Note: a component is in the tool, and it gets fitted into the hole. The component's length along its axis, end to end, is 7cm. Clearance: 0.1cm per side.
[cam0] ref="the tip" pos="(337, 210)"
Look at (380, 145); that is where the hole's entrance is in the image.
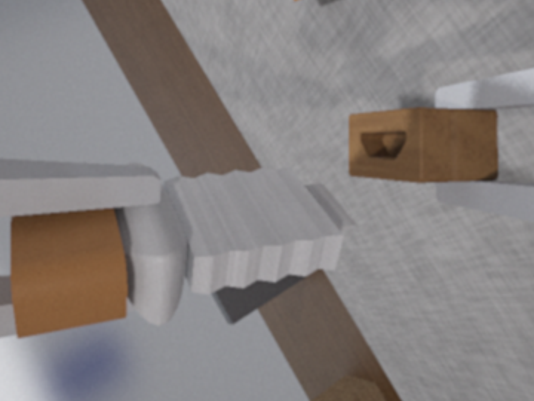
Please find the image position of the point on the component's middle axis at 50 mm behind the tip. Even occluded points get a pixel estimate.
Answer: (123, 240)
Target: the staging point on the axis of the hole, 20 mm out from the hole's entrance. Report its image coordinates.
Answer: (307, 145)
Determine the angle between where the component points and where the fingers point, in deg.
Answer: 4.4 degrees
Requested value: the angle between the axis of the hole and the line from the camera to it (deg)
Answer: 55.0 degrees
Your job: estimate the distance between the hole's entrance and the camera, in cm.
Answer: 13.5 cm
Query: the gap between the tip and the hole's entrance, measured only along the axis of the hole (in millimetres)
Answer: 12.0 mm
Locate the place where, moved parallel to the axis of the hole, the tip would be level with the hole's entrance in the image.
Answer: (380, 207)
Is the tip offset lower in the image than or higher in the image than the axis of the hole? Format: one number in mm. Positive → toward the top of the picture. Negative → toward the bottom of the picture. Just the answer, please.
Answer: -15.3
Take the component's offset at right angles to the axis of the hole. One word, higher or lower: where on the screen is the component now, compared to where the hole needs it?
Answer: lower
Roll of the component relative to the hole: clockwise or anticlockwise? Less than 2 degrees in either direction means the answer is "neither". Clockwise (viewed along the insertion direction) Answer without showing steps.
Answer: Clockwise
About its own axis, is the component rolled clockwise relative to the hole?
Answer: Yes
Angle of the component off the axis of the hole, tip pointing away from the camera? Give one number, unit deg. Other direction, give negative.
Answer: -0.4
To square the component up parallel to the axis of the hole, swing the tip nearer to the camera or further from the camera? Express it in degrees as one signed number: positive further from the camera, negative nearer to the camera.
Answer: 0.4
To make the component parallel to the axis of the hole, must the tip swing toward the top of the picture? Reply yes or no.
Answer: No
